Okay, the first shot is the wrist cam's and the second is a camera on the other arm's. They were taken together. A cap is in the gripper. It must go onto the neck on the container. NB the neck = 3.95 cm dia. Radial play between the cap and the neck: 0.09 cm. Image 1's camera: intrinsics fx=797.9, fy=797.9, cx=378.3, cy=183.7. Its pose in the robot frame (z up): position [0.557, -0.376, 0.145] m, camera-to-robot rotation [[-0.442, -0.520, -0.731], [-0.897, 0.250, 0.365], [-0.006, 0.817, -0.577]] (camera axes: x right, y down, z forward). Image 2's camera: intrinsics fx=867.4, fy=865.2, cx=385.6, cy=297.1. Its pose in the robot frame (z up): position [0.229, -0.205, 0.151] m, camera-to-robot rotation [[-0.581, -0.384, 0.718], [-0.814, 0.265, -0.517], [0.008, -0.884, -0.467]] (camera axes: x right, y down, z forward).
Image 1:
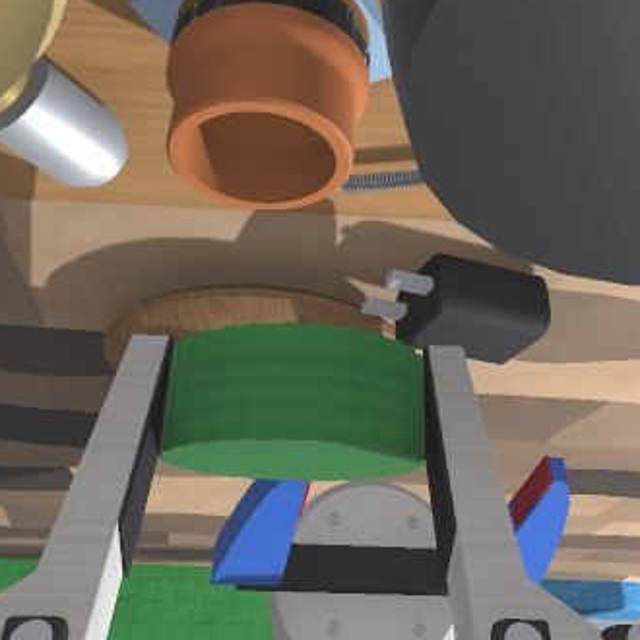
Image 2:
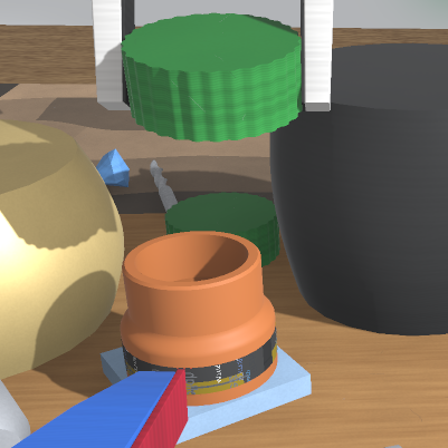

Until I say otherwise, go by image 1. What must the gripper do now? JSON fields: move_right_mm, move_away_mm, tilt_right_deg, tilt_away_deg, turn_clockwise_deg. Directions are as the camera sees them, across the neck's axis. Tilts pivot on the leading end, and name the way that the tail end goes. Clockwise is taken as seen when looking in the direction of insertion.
{"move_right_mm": -11.1, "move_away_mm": 0.3, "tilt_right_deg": -1, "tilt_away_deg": -7, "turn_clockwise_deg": 0}
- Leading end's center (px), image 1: (299, 361)
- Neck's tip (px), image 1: (260, 160)
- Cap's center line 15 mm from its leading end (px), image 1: (294, 446)
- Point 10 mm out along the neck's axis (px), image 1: (255, 199)
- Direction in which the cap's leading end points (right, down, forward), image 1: [0.01, -0.88, 0.47]
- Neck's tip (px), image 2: (192, 256)
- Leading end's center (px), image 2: (218, 105)
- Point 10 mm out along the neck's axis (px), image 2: (188, 225)
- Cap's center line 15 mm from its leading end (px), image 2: (212, 50)
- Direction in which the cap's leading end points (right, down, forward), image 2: [-0.02, 0.82, 0.58]
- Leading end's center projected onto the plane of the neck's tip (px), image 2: (230, 256)
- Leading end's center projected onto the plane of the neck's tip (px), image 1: (312, 164)
